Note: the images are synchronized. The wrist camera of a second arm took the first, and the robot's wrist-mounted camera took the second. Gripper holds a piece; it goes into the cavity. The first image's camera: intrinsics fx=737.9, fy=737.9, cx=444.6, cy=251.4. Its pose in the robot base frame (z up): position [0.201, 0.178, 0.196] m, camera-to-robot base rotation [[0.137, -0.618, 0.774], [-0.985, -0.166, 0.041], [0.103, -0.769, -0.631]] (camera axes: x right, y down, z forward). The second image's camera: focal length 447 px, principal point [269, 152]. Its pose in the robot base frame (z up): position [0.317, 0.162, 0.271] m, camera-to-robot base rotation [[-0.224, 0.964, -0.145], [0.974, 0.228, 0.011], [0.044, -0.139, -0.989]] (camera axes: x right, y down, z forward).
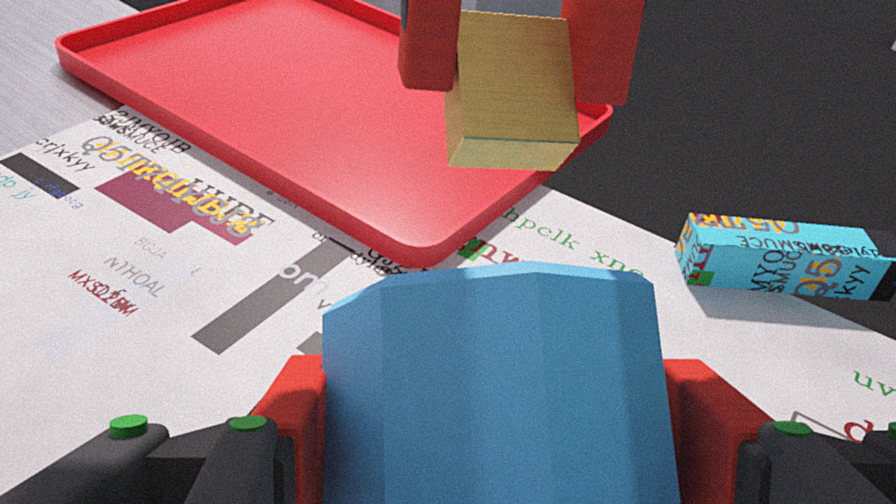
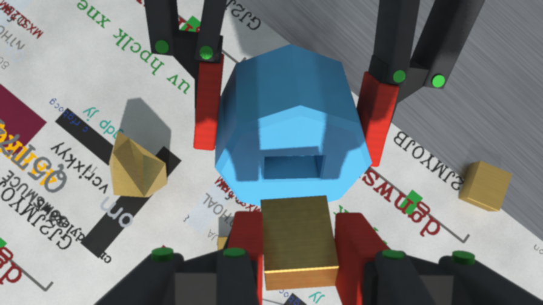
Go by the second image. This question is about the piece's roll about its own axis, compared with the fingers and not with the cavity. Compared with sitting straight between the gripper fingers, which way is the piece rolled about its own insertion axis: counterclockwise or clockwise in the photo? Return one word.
counterclockwise
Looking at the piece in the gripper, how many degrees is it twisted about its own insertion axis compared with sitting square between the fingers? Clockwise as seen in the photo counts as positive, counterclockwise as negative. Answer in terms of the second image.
-4°
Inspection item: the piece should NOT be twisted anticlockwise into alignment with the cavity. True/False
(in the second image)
True
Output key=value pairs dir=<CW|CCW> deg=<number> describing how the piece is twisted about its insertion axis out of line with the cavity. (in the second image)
dir=CCW deg=4
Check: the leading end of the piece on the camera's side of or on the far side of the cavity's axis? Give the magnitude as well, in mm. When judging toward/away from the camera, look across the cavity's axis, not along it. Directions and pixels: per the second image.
camera's side, 9 mm
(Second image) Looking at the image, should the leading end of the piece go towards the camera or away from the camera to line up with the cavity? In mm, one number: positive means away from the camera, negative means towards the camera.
9
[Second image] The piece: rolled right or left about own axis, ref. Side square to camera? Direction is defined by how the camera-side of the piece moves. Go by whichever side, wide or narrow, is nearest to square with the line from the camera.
right
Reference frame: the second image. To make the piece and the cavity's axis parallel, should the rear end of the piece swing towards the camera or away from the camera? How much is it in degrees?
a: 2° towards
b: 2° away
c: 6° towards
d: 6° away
a
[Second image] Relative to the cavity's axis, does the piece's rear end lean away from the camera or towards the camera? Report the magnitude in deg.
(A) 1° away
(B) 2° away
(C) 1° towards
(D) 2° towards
B
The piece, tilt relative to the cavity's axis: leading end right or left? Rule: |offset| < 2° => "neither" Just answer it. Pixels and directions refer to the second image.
neither
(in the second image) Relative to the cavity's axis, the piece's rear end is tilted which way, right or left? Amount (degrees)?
0°
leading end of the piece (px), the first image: [512, 155]
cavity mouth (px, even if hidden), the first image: [495, 298]
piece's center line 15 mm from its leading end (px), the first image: [506, 78]
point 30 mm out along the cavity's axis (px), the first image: [485, 139]
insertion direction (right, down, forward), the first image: [0.05, 0.96, -0.26]
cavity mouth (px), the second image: [293, 169]
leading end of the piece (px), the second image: [293, 207]
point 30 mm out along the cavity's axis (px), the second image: [302, 239]
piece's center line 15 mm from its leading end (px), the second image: [297, 250]
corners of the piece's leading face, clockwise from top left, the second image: [260, 198], [326, 194], [324, 215], [262, 220]
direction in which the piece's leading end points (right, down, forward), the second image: [-0.06, -0.75, 0.66]
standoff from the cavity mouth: 23 mm
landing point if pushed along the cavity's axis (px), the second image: [287, 153]
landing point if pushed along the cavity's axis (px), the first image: [522, 287]
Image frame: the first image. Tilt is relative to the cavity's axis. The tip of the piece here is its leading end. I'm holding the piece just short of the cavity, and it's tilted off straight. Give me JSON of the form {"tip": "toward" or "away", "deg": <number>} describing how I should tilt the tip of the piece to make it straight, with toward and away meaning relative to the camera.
{"tip": "away", "deg": 2}
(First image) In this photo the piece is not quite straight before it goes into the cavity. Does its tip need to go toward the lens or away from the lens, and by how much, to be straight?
Away from the lens, 2°
